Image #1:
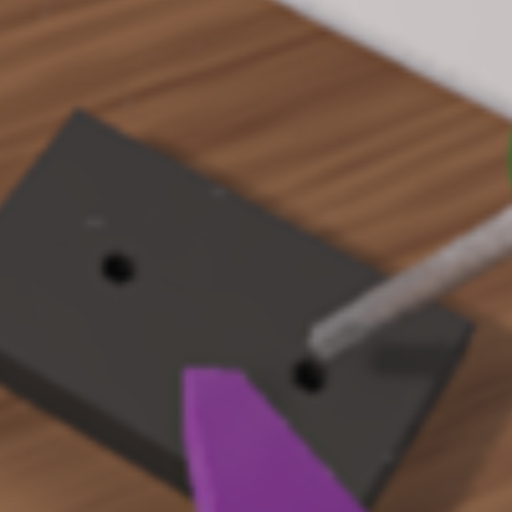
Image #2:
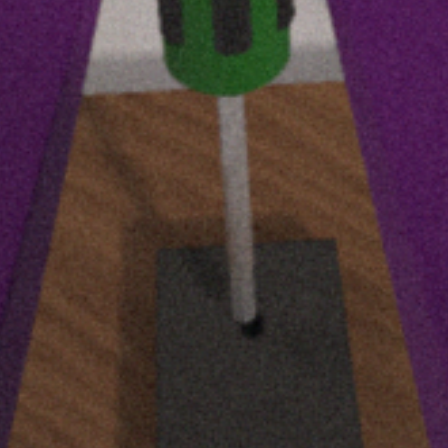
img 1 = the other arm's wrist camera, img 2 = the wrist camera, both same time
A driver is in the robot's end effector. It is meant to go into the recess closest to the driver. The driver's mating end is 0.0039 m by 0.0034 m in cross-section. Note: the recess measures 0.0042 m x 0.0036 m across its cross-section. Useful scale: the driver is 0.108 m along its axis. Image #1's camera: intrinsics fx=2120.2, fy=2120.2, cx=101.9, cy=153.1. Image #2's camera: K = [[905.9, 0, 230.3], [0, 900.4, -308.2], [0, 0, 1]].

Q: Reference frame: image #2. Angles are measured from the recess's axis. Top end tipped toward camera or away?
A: away

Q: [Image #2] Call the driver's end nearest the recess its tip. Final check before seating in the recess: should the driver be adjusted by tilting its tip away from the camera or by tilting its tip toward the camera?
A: It should be adjusted by tilting its tip 22° away from the camera.

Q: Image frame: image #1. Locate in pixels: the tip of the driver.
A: (324, 341)

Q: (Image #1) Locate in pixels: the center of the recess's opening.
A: (311, 374)

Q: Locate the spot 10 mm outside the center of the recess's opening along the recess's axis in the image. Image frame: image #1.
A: (322, 330)

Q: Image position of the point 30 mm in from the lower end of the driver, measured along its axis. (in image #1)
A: (476, 253)

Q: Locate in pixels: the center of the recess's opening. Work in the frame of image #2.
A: (252, 323)

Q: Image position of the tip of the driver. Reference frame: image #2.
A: (244, 312)

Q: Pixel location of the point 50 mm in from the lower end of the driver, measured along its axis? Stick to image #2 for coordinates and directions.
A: (227, 48)

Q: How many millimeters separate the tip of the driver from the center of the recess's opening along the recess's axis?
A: 5 mm

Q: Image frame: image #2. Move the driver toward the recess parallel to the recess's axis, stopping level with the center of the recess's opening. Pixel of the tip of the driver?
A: (243, 323)

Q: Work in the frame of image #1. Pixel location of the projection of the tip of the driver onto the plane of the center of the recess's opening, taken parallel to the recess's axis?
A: (318, 365)

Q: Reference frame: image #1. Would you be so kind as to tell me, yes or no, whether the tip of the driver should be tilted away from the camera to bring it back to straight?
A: No
